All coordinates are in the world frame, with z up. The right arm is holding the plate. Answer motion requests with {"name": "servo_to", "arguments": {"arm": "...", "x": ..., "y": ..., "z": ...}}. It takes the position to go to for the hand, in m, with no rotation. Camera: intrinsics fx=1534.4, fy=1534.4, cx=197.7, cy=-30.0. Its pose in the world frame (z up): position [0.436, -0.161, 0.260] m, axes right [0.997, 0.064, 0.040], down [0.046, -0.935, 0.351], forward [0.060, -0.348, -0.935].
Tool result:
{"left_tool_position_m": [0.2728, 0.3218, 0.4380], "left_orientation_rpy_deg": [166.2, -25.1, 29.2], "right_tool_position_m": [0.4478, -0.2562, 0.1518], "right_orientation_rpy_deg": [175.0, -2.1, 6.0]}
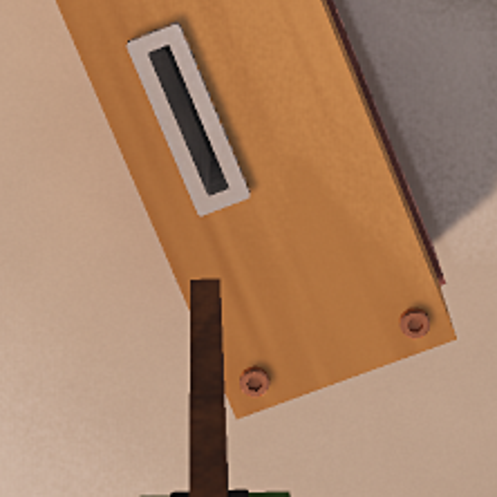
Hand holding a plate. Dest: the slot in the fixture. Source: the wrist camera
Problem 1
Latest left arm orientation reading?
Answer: [166.2, -25.1, 29.2]
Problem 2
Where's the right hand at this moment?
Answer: [0.4478, -0.2562, 0.1518]
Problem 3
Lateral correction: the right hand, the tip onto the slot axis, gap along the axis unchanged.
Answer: {"name": "servo_to", "arguments": {"arm": "right", "x": 0.4420, "y": -0.2519, "z": 0.1506}}
